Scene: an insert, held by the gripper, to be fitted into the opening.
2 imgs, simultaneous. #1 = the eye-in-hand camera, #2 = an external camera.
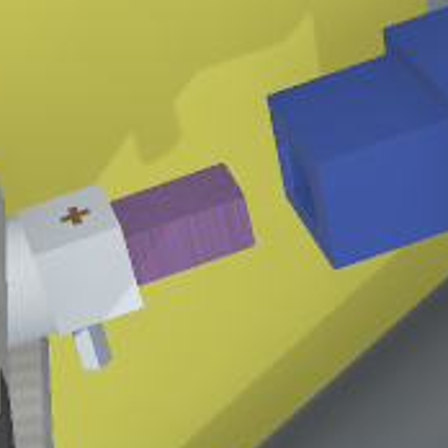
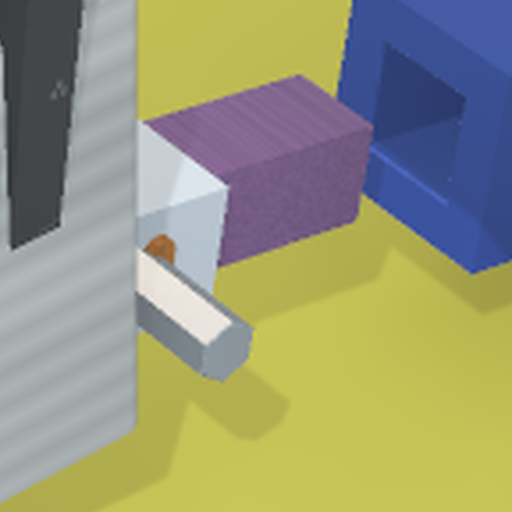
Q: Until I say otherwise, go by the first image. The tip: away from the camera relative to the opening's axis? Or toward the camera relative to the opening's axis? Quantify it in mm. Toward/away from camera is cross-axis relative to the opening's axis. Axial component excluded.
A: Toward, 0.1 mm
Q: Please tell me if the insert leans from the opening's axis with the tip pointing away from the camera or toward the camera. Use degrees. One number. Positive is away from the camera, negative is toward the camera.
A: -0.2
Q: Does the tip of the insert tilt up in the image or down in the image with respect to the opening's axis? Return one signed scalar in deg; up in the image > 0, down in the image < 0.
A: +0.1
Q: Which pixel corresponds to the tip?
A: (240, 203)
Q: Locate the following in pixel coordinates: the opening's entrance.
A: (299, 181)
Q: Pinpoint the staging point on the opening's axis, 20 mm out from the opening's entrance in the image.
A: (126, 241)
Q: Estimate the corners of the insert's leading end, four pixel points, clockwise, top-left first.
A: (224, 161), (245, 196), (256, 245), (235, 210)
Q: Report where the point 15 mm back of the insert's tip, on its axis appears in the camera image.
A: (110, 248)
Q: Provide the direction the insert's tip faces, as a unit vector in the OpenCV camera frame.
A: [0.94, -0.33, -0.02]
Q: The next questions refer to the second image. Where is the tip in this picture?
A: (331, 146)
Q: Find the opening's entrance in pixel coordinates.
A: (414, 122)
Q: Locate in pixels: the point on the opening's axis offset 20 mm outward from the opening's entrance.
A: (165, 201)
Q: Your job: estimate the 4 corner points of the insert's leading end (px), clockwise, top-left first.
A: (303, 72), (375, 124), (359, 220), (287, 167)
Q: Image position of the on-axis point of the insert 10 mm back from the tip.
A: (206, 186)
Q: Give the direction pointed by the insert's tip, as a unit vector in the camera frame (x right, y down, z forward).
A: [0.73, -0.20, 0.66]
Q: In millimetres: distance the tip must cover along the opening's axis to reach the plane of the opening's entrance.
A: 6.9 mm
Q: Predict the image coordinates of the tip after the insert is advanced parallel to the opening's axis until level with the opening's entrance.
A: (414, 120)
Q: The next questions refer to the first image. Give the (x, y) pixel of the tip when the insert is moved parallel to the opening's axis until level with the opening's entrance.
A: (300, 182)
